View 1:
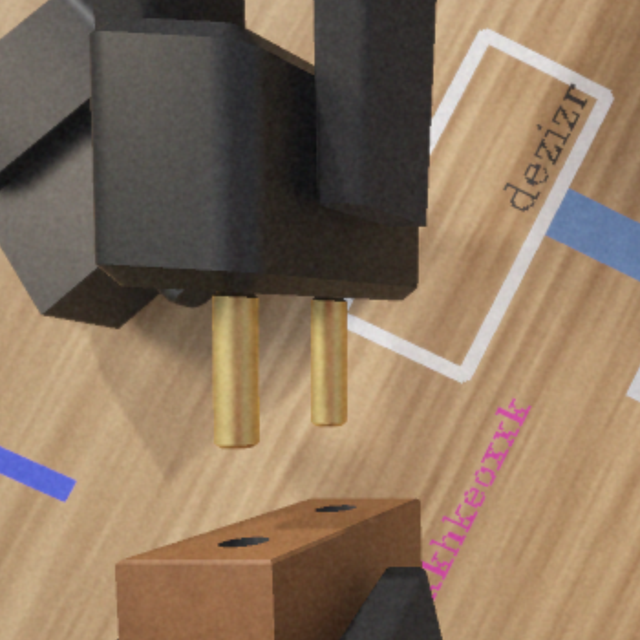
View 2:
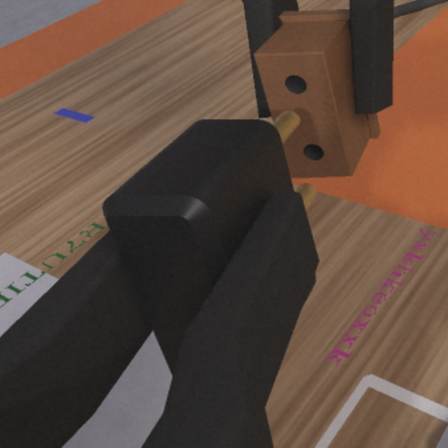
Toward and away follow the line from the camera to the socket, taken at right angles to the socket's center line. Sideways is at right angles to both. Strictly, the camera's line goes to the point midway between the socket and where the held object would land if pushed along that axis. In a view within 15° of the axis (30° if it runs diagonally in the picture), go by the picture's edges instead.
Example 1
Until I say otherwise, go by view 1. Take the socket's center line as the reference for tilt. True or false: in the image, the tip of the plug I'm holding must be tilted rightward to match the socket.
True

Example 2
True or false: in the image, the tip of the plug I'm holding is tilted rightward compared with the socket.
False

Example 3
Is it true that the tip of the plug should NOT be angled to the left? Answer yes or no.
yes

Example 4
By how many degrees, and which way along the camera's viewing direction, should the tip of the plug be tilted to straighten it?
3° toward the camera

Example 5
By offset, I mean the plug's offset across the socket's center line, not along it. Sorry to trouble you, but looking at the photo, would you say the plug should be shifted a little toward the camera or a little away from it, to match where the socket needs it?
toward

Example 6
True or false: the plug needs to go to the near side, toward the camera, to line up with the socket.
True
